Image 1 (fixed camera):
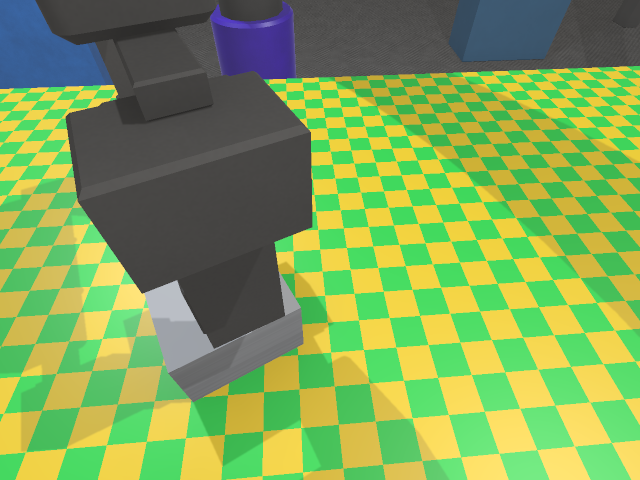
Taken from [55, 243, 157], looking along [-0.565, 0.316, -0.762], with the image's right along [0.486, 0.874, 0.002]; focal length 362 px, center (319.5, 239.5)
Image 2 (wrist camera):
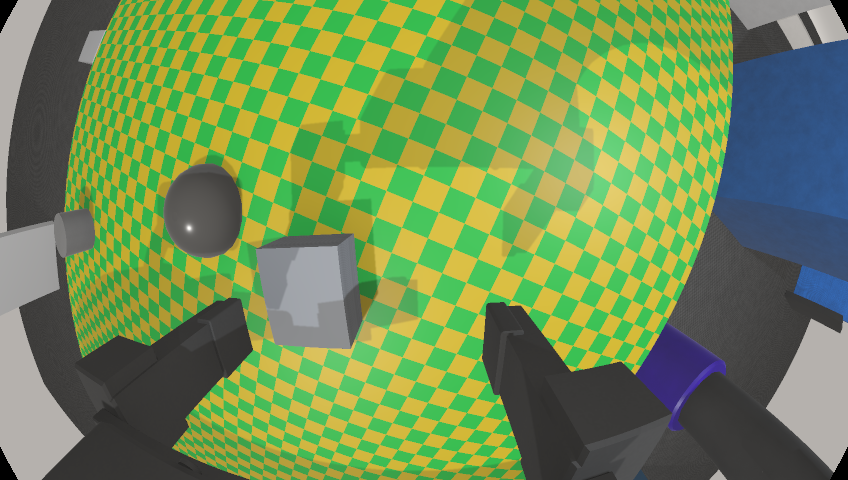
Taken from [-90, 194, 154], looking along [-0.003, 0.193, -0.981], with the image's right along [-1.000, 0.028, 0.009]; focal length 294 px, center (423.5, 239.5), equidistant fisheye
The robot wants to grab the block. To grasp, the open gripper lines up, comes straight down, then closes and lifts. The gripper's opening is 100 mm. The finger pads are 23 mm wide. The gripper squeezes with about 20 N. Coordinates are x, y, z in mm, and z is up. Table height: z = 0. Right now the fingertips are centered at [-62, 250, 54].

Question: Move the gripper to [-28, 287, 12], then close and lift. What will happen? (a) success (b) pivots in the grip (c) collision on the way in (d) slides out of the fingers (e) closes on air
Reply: e

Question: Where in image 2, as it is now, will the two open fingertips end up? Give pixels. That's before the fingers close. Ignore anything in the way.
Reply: [250, 343] and [405, 354]

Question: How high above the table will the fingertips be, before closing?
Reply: 12 mm
